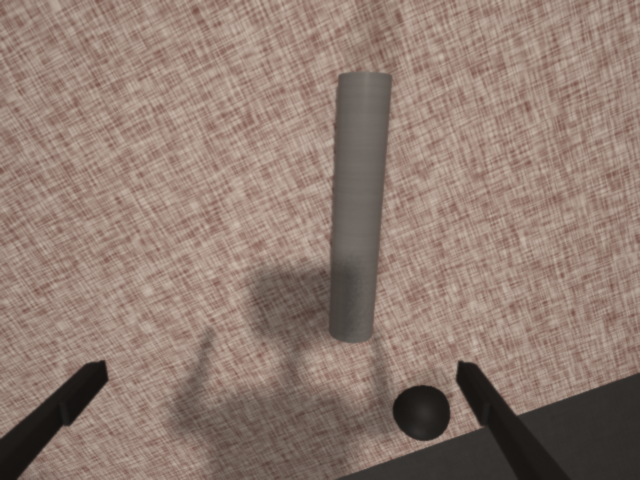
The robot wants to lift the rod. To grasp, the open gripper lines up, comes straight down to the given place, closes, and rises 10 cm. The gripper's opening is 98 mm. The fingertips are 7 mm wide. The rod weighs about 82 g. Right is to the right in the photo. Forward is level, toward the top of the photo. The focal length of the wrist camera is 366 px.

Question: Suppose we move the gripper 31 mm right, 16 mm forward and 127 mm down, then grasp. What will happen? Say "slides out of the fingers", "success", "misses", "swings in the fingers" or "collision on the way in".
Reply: success

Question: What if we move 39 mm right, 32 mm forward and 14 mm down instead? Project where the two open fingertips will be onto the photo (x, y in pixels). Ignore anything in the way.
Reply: [250, 244] and [584, 245]

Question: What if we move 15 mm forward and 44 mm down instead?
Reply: [164, 265] and [419, 266]
